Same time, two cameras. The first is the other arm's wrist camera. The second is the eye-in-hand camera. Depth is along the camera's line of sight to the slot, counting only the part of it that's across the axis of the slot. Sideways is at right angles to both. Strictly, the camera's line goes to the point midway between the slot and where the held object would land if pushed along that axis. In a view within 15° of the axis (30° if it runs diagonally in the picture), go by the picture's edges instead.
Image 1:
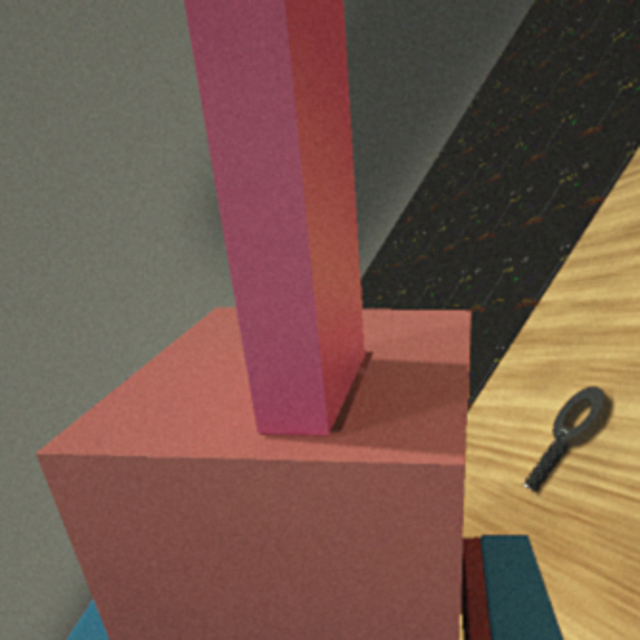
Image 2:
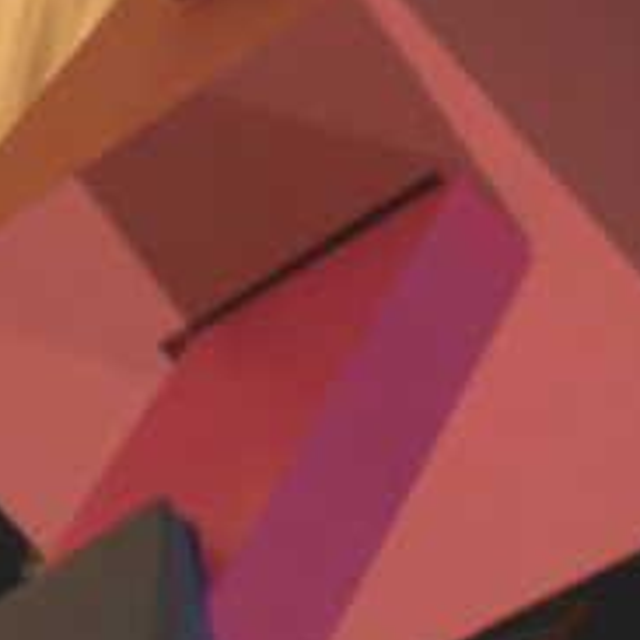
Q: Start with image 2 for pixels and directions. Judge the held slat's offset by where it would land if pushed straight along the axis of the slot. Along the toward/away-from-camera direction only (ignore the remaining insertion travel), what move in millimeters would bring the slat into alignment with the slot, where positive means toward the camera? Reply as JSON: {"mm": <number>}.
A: {"mm": -1.8}

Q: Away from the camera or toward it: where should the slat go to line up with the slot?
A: Away from it

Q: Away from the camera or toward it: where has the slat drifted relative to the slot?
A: Toward it

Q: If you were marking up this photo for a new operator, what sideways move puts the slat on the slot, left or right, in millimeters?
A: Left, 0.9 mm

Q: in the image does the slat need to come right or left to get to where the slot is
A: left
